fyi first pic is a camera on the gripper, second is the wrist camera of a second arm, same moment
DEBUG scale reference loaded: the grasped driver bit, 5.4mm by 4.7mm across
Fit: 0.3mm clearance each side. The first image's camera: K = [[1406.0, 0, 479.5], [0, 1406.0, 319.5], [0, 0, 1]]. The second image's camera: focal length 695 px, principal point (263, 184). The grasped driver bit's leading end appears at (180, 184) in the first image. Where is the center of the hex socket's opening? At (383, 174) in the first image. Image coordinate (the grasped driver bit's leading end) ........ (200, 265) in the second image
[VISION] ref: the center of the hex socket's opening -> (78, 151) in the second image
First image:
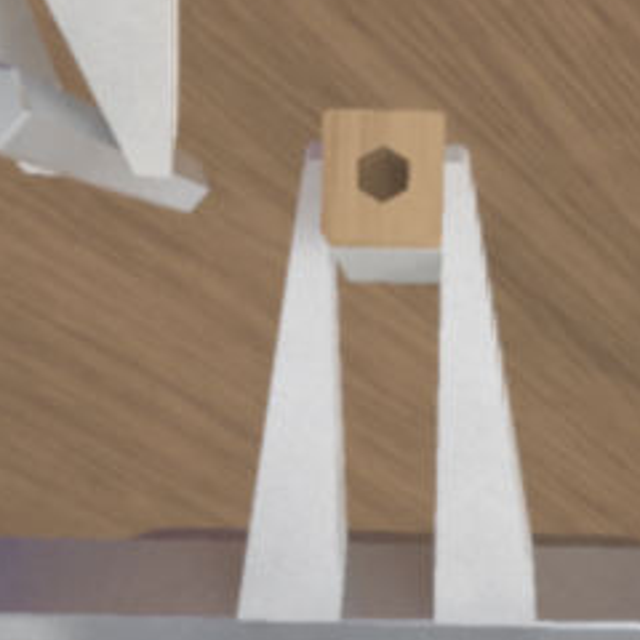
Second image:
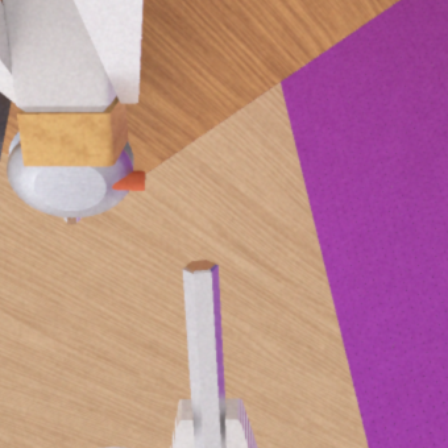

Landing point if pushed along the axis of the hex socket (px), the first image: (210, 213)
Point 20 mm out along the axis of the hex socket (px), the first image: (374, 132)
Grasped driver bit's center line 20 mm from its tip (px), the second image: (207, 383)
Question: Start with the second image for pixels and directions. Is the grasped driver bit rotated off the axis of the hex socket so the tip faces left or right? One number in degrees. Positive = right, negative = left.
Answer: -1
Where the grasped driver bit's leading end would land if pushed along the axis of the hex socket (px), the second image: (197, 160)
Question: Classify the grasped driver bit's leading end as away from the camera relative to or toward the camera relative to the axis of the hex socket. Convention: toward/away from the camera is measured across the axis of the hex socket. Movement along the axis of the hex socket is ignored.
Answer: Toward
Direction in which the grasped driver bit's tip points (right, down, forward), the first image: [0.00, -0.01, 1.00]
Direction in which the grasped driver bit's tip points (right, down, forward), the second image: [-0.03, -0.96, -0.27]
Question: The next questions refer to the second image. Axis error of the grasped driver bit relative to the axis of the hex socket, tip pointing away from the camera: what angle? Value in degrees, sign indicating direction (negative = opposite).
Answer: 5
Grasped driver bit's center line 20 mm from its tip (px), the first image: (124, 161)
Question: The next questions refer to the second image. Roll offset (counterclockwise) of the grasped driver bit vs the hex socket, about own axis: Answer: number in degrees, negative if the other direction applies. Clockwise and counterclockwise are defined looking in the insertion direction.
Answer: 20
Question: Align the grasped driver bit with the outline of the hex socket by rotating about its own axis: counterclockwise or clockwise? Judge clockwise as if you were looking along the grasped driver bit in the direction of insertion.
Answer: Clockwise
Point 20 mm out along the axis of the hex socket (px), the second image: (90, 272)
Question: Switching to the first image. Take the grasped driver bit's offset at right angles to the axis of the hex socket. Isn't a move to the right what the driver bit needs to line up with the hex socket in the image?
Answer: Yes
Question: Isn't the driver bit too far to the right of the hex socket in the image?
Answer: No
